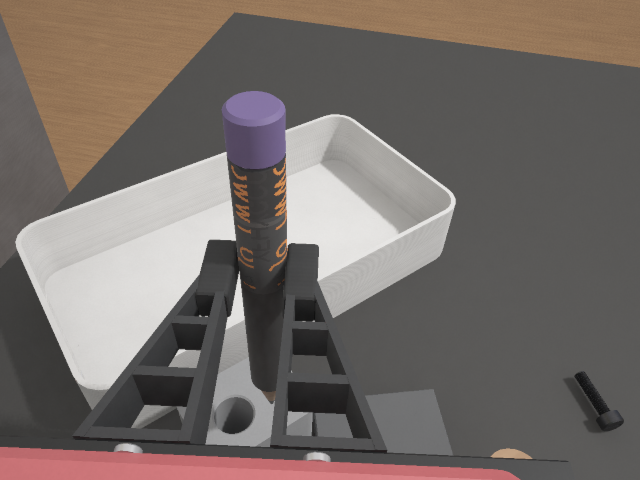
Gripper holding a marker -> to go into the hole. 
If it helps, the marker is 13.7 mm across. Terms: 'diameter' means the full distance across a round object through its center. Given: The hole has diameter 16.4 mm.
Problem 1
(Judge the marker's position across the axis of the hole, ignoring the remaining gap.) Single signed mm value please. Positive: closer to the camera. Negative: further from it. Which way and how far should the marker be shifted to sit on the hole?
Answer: -8
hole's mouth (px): (233, 414)
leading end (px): (271, 402)
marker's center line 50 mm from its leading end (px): (267, 326)
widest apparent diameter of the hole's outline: 41 px
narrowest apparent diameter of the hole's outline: 36 px
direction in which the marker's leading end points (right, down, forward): [-0.04, 0.71, 0.70]
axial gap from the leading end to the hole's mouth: 19 mm
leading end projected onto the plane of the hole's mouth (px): (273, 424)
